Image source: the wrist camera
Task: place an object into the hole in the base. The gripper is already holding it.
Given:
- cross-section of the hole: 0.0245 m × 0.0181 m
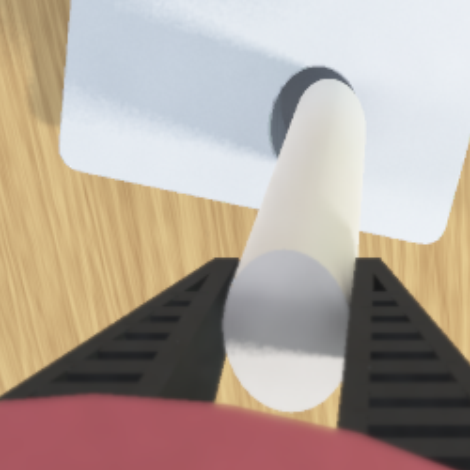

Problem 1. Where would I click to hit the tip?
(330, 129)
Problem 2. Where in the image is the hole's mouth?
(313, 124)
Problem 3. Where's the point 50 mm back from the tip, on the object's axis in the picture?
(313, 211)
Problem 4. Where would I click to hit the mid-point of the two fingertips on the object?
(297, 275)
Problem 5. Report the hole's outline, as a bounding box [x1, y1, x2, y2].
[270, 67, 357, 179]
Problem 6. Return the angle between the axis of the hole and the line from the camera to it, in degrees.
15°
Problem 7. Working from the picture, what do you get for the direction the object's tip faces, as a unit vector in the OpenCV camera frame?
[0.00, -0.41, 0.91]
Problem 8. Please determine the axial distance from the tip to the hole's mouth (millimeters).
1.5 mm
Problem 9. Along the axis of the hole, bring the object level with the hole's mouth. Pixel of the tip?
(330, 128)
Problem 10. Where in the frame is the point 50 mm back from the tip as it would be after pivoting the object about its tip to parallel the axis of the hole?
(313, 211)
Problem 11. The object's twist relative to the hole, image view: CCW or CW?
CCW
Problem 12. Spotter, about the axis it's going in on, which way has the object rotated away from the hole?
Counterclockwise
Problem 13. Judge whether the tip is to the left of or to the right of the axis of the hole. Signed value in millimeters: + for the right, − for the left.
3.5
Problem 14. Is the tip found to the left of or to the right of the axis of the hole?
Right
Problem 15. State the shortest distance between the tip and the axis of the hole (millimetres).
3.5 mm
